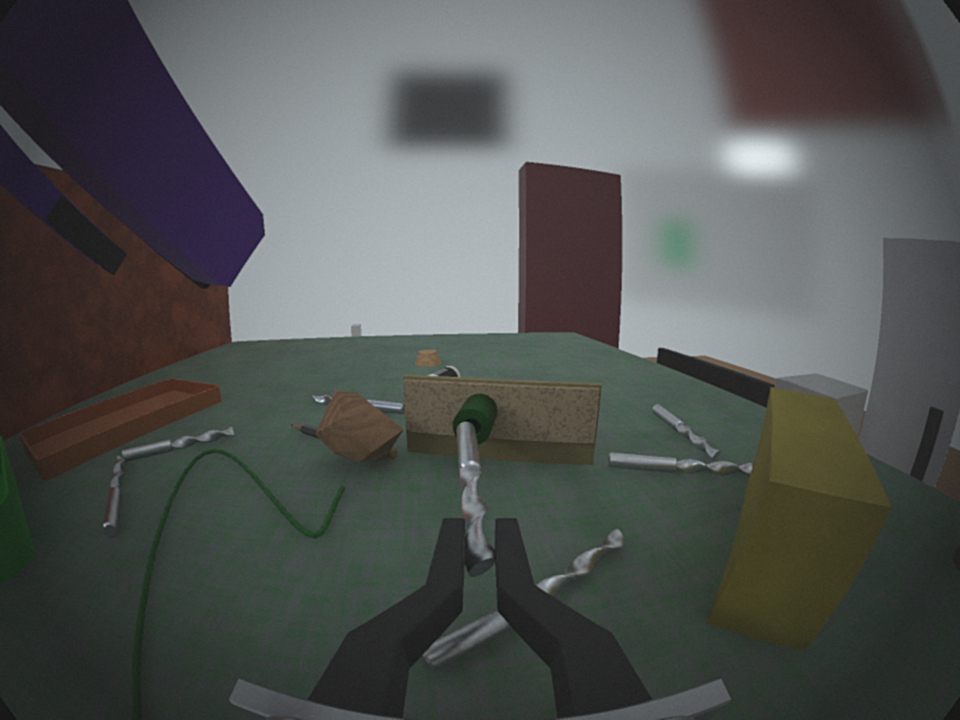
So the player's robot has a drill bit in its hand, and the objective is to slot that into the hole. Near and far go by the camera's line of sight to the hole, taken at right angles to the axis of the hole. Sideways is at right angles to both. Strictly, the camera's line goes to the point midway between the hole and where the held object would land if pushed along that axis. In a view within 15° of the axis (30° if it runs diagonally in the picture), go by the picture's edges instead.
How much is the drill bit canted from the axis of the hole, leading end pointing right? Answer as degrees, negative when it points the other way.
-13
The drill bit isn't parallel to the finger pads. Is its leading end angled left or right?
Left
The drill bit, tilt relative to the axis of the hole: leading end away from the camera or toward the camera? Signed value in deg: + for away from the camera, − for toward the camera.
6
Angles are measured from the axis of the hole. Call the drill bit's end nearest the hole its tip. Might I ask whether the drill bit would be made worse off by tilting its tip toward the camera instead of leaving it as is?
No
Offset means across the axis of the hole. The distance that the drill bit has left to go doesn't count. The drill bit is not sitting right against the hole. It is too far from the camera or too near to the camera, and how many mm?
Too near to the camera, by 1.9 mm.
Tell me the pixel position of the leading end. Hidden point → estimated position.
(465, 429)
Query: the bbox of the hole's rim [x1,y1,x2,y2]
[462, 418, 480, 435]
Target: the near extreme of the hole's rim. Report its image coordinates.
(475, 419)
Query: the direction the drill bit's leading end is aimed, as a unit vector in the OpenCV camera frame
[-0.08, -0.20, 0.98]
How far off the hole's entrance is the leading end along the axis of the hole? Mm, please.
10.0 mm
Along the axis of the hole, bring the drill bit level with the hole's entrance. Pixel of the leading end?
(469, 422)
